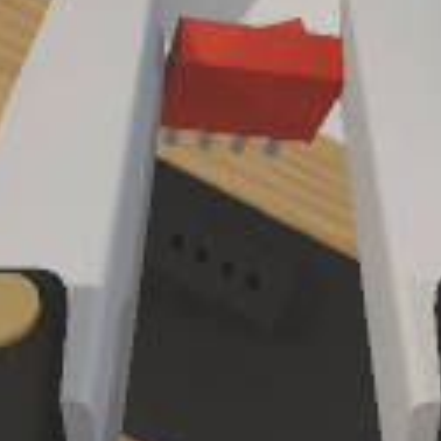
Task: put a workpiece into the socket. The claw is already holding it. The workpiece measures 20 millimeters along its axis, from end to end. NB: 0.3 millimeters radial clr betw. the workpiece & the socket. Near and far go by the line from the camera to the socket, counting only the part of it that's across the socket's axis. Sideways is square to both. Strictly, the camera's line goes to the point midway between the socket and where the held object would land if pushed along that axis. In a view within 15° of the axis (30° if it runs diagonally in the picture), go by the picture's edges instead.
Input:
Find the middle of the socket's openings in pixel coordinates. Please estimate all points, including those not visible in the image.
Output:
(216, 261)
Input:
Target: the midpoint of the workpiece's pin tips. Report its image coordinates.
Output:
(220, 145)
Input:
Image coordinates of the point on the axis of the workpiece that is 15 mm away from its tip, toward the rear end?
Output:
(253, 73)
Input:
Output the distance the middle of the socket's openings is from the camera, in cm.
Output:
12.7 cm
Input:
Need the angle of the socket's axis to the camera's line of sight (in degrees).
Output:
22°
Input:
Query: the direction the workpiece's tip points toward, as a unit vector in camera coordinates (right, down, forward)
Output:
[-0.21, 0.54, 0.81]
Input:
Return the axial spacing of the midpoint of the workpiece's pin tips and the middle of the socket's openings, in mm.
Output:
26 mm
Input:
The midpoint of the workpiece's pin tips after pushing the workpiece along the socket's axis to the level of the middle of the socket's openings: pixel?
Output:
(179, 238)
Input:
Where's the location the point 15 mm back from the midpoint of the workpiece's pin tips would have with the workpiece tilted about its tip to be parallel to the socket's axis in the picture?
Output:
(252, 73)
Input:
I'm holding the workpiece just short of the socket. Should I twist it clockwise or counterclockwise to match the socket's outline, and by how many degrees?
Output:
Clockwise, 24 degrees.
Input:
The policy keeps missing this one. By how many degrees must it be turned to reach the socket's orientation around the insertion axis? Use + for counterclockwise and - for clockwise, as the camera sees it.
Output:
-24°
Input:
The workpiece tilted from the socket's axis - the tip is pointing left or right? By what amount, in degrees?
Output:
0°
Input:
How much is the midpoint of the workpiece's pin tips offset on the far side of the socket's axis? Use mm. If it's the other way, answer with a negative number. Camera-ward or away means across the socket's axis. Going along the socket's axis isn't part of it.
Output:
1
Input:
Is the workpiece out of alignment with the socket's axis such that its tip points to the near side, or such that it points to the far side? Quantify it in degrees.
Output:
0°
